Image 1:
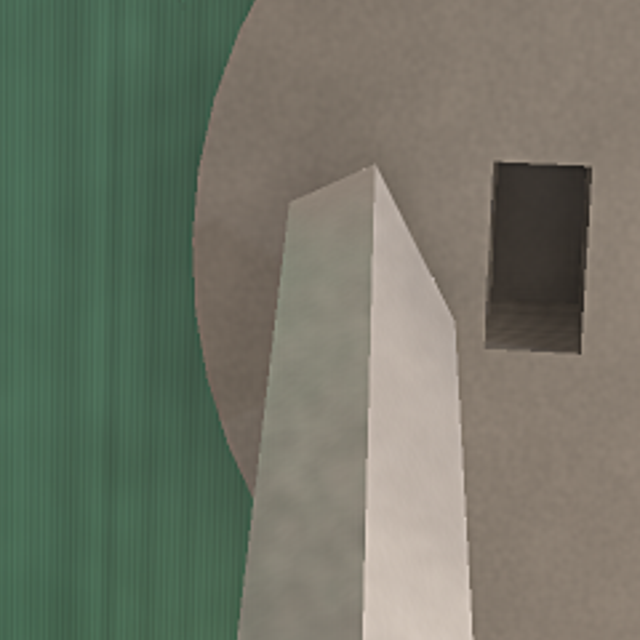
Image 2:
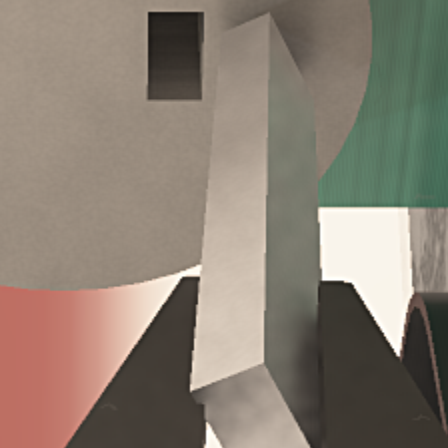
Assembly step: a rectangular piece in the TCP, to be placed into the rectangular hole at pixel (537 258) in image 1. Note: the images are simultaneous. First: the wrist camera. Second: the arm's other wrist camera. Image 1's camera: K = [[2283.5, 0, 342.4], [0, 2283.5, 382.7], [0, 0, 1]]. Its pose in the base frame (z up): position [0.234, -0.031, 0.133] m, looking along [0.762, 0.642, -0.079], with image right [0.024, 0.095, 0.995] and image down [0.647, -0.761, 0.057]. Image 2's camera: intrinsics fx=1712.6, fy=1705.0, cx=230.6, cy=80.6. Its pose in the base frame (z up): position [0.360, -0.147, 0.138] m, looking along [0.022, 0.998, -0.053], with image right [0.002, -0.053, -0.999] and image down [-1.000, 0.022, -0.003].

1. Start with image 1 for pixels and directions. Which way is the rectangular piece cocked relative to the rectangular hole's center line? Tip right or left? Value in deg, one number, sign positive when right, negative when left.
-4
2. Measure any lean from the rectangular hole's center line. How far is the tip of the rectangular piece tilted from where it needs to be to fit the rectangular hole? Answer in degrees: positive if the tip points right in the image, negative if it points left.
-4°
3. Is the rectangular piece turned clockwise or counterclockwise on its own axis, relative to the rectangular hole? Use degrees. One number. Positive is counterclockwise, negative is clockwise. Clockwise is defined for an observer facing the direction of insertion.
+27
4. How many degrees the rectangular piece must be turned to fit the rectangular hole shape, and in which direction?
27° clockwise
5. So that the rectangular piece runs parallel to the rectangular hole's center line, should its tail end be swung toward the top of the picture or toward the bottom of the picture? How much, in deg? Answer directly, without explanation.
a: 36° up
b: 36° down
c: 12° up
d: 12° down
c
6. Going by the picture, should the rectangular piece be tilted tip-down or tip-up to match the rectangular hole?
tip-down
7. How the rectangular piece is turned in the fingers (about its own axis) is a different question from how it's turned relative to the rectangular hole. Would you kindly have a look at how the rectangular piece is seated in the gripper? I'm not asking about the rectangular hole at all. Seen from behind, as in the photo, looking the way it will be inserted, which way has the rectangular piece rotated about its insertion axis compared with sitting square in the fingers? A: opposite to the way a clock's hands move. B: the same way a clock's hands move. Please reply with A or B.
A
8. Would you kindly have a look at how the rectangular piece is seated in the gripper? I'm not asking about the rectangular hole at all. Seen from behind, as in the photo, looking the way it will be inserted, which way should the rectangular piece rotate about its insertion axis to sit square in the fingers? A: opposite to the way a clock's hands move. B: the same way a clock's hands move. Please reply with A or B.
B
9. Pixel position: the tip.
(373, 262)
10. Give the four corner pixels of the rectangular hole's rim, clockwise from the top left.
(493, 161), (592, 166), (580, 354), (483, 348)
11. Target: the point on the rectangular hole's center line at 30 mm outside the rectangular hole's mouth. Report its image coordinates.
(533, 335)
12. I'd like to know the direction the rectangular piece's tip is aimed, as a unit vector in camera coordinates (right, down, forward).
[0.02, -0.43, 0.90]
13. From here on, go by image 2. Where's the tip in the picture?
(268, 67)
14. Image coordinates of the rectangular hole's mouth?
(175, 57)
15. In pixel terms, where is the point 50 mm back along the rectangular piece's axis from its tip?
(265, 235)
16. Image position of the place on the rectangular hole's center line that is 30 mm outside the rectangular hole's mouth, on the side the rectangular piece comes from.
(179, 188)
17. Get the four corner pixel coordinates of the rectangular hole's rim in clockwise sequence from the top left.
(147, 11), (204, 12), (201, 100), (147, 100)
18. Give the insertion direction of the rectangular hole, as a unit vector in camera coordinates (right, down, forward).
[-0.04, -0.58, 0.82]
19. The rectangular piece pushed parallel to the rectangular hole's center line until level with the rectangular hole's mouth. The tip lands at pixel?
(266, 54)
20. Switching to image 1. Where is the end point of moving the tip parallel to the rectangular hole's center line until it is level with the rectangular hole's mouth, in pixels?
(376, 255)
